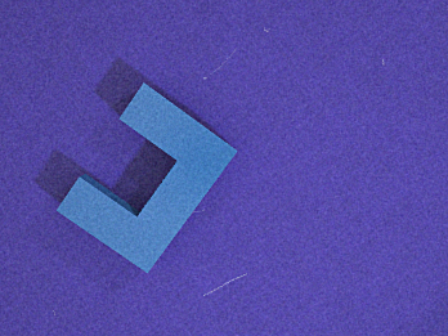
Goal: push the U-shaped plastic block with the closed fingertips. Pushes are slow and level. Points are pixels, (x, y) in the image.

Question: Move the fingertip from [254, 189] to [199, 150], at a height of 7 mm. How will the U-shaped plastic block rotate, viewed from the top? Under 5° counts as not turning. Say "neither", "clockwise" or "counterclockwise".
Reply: counterclockwise
